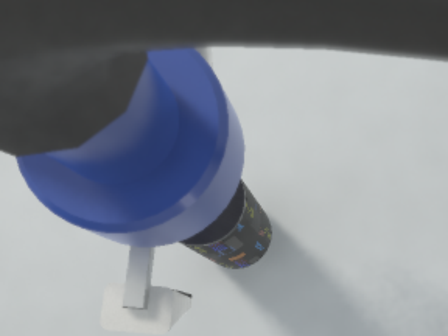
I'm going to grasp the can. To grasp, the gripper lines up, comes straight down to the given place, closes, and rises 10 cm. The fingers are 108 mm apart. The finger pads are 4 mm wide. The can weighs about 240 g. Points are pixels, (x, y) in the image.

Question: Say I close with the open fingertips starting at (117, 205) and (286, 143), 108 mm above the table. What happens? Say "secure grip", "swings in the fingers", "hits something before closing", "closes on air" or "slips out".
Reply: slips out
